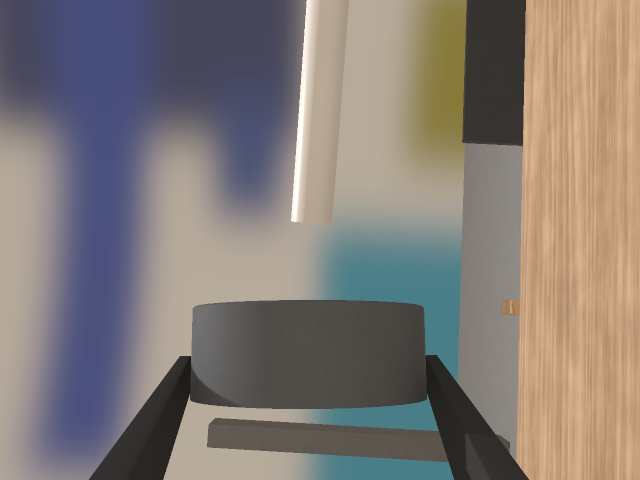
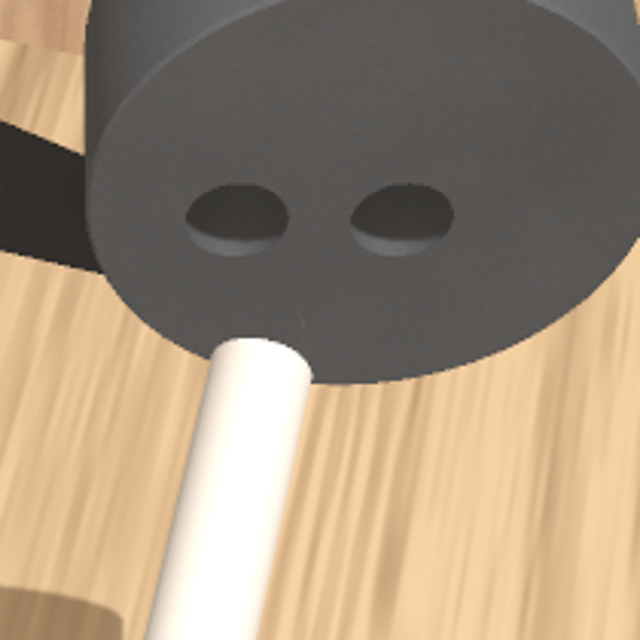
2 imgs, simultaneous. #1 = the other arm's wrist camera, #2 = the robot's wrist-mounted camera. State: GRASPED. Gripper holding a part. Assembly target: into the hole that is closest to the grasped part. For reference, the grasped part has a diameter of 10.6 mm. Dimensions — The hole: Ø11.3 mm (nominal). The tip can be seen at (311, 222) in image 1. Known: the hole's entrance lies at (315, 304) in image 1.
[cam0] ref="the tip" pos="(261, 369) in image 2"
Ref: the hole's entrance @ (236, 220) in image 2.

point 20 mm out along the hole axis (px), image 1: (315, 225)
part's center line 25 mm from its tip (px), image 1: (318, 124)
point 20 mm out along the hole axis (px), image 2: (245, 366)
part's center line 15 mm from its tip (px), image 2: (233, 492)
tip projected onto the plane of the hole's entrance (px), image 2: (251, 214)
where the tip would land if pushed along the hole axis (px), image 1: (311, 304)
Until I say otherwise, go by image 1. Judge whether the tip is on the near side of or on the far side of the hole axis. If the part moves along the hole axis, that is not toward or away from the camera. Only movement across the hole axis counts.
far side
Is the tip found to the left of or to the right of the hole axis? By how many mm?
left, 0.9 mm
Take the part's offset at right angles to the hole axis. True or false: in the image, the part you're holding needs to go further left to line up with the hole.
False
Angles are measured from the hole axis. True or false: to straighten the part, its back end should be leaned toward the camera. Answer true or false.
false
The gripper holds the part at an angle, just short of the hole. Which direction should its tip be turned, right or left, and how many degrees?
Right, 4 degrees
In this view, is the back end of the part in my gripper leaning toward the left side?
No
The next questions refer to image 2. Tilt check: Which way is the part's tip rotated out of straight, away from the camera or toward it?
The tip is rotated 3° toward the camera.
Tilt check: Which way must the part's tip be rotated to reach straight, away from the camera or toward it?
The tip must be rotated 3° away from the camera.
